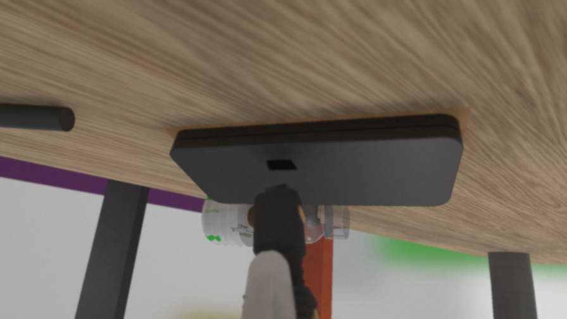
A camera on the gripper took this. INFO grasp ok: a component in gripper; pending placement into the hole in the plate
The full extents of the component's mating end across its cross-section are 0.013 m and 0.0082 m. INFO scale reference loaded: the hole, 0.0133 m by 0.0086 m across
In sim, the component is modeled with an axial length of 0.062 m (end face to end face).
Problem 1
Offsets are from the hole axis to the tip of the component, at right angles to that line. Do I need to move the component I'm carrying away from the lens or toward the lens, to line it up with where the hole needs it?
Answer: I need to move it toward the lens.
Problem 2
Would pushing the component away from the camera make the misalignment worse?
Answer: Yes
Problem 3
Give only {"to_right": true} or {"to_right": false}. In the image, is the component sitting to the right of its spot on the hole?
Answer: {"to_right": true}
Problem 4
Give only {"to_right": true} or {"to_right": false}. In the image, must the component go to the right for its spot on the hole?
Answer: {"to_right": false}
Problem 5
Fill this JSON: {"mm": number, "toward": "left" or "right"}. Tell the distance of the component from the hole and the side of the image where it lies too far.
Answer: {"mm": 0.7, "toward": "right"}
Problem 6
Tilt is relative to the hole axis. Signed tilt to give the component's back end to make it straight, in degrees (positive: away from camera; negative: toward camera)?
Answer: +13°
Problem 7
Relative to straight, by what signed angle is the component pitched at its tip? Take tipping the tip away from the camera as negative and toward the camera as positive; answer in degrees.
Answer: -13°
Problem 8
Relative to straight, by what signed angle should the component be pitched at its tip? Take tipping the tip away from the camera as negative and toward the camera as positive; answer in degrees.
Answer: +13°
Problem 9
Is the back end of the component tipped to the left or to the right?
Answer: right
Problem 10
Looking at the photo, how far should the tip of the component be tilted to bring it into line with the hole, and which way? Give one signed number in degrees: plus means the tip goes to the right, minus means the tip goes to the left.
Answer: 9°
